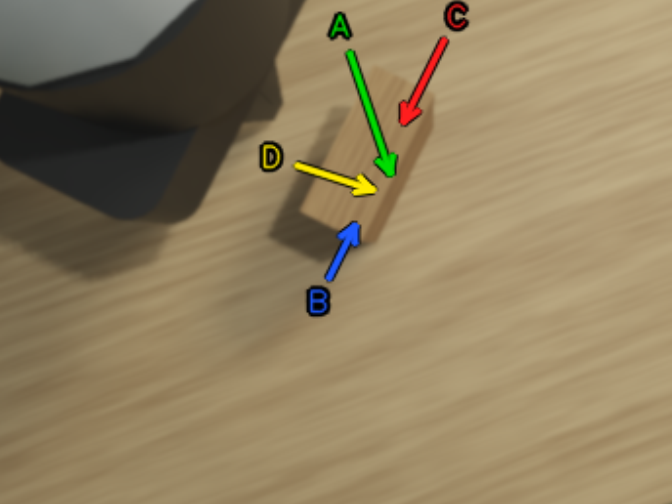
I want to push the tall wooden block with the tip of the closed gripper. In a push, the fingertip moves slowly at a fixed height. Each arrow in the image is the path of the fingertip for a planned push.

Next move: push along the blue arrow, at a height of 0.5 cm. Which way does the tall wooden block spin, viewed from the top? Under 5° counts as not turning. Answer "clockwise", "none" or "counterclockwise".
none

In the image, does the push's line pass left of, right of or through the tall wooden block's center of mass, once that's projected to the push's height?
Through it

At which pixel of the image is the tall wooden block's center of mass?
(375, 164)

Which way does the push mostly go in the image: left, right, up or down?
up

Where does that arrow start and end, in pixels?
From (329, 278) to (355, 225)
